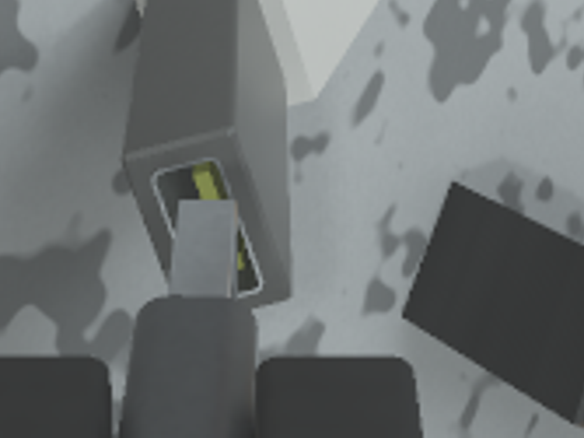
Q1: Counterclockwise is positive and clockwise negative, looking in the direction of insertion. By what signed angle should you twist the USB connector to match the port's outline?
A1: +17°
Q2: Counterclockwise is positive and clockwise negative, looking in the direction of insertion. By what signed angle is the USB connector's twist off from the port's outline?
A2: -17°
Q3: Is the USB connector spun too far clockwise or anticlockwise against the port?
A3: clockwise
